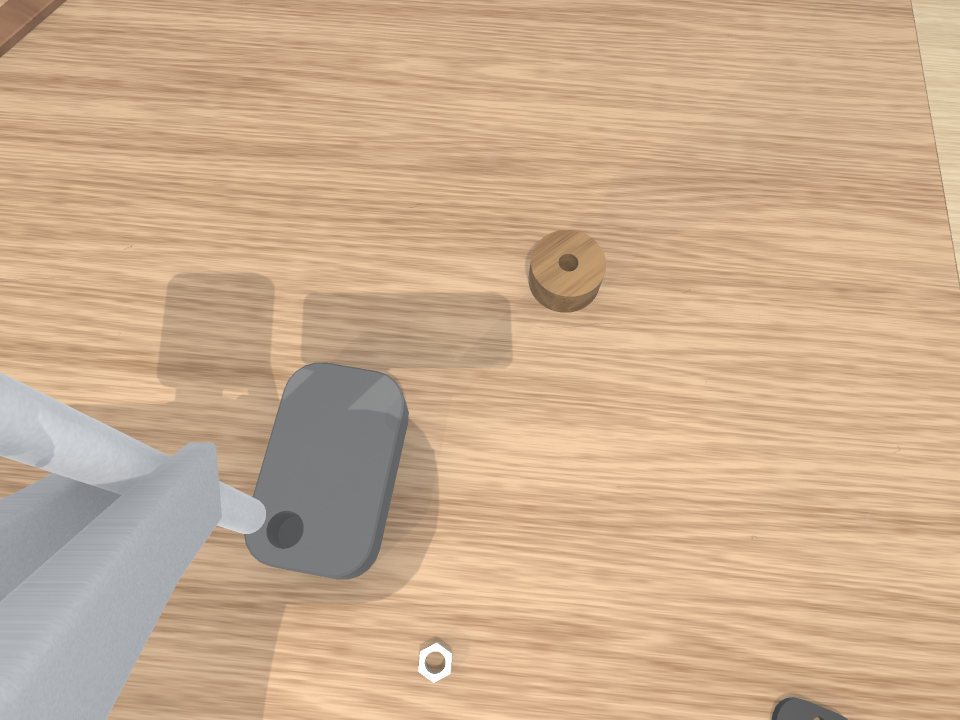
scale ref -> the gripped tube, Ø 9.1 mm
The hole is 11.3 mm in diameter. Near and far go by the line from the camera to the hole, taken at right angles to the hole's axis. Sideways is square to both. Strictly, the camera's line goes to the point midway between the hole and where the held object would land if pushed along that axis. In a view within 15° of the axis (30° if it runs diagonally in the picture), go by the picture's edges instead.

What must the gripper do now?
It's lined up and straight, so guide it straight in.
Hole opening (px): [285, 529]
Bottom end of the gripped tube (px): [248, 515]
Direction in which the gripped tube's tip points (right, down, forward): [0.00, 0.34, 0.94]
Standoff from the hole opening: 33 mm
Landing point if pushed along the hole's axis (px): [283, 530]
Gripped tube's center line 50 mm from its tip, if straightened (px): [163, 481]
